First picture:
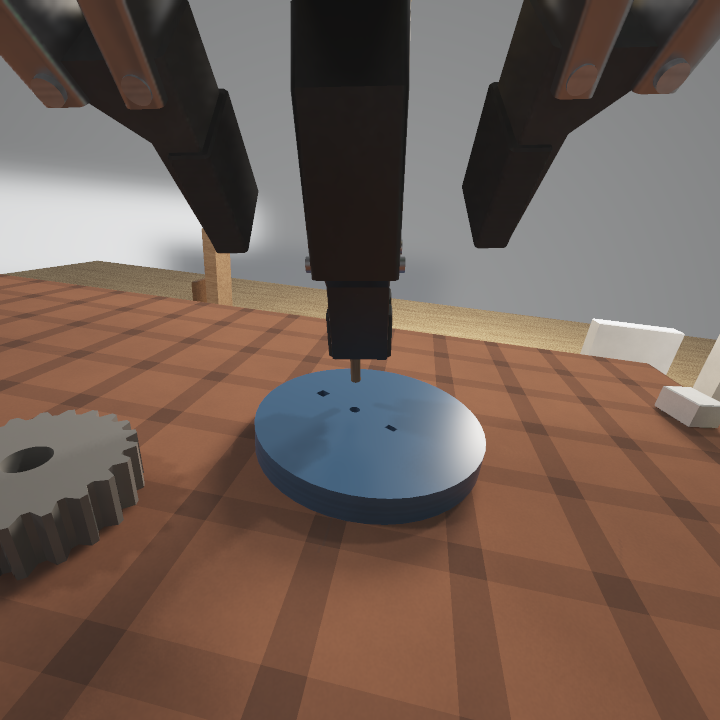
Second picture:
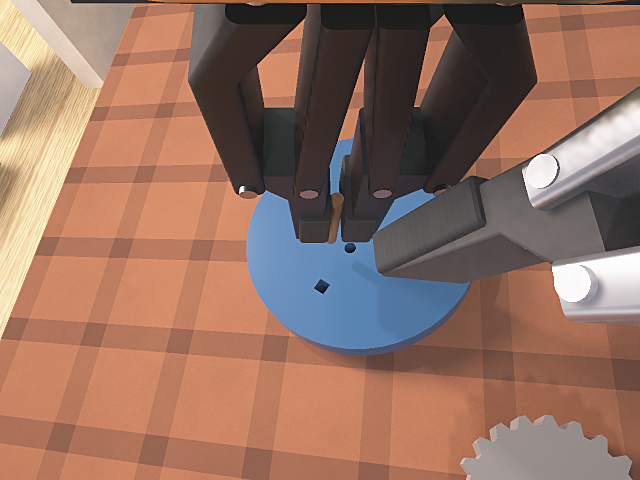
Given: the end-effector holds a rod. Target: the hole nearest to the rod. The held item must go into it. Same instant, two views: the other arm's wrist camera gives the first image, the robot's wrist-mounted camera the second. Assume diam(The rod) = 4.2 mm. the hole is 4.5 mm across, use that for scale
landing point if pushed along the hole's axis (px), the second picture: (335, 251)
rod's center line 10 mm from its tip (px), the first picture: (355, 360)
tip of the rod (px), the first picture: (355, 379)
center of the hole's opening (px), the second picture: (350, 247)
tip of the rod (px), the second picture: (330, 238)
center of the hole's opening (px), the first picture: (354, 409)
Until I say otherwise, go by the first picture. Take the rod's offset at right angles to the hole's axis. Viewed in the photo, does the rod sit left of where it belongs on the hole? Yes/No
Yes
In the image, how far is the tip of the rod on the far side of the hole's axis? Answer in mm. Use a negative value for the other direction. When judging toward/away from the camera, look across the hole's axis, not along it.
+5.7
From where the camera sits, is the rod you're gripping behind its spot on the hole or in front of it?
Behind
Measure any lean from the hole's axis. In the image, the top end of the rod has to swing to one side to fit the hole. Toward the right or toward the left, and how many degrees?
Toward the right, 6°
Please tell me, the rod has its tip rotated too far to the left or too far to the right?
Too far to the right.
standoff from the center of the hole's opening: 11.3 mm
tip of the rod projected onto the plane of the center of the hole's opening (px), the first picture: (353, 402)
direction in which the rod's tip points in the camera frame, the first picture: [0.02, 0.81, 0.58]
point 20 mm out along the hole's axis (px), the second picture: (342, 224)
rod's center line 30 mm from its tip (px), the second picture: (336, 204)
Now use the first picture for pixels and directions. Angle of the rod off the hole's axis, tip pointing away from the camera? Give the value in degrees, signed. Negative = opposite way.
+13
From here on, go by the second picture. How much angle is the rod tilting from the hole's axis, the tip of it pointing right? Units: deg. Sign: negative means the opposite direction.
-11
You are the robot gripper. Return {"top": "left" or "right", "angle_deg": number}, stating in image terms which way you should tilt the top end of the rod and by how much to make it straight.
{"top": "left", "angle_deg": 11}
